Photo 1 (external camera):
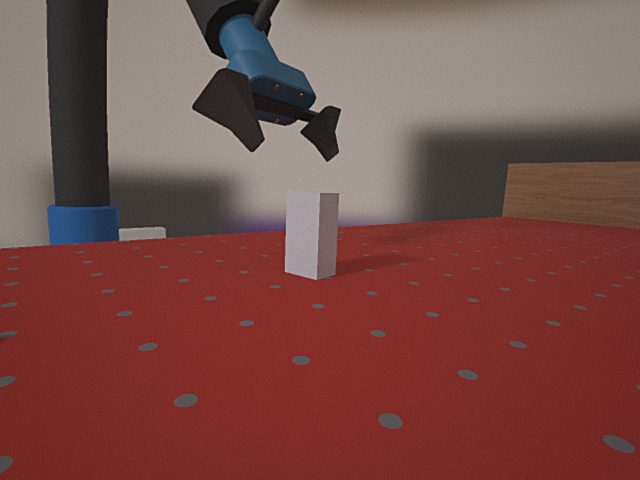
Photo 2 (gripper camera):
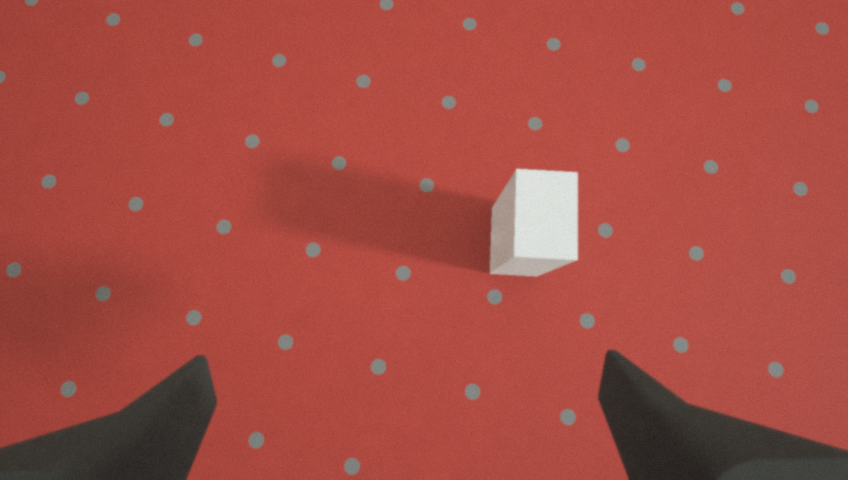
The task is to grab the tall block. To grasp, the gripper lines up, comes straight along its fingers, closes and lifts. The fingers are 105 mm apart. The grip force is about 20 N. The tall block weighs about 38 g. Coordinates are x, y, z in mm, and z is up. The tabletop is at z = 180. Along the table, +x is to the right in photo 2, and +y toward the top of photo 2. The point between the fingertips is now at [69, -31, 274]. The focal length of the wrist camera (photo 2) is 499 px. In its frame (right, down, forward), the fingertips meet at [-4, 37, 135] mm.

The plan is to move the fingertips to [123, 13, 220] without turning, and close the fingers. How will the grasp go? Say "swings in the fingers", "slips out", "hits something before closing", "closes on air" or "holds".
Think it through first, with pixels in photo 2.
Open fingertips: [415, 248] and [683, 245]
Their height above the table: 40 mm
Way in: clear.
The fingers overlap it by 21 mm from their tips.
Width at the pads: 23 mm
Once gripped, the pads press on it head-on.
Weight: about 38 g
Center of mass: [527, 229]
The pads can hold that.
Answer: holds

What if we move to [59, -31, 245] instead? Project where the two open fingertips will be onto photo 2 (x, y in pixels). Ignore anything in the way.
[217, 369] and [539, 365]

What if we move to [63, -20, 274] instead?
[192, 339] and [577, 334]
